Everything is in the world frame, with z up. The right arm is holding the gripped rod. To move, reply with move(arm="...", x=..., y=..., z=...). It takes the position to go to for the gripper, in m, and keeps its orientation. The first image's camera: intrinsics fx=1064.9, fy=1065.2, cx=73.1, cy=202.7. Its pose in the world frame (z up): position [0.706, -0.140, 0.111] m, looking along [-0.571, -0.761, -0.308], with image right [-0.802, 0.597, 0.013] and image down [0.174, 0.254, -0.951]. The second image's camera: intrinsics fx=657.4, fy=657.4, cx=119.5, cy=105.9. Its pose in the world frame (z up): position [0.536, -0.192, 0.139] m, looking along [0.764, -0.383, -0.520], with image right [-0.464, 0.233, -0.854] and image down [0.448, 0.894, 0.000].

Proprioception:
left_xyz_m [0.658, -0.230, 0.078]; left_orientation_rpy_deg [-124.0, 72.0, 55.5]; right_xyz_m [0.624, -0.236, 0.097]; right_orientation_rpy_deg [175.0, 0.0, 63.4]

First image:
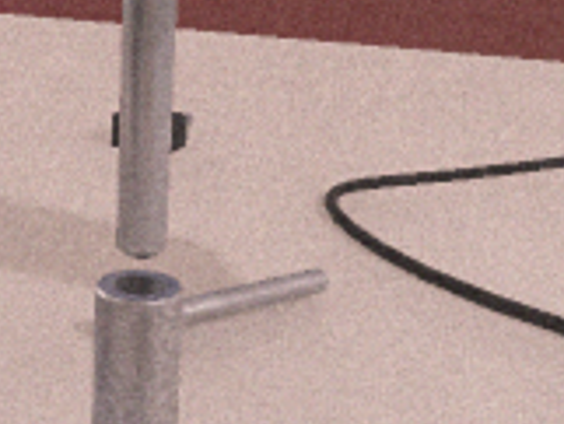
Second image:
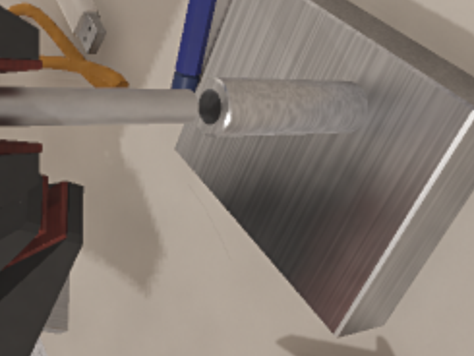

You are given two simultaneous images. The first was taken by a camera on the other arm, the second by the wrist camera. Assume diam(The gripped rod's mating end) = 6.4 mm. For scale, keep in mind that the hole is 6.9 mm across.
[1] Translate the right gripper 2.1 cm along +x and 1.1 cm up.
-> move(arm="right", x=0.645, y=-0.236, z=0.108)
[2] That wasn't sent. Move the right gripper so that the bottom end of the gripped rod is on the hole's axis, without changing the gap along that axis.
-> move(arm="right", x=0.624, y=-0.236, z=0.097)
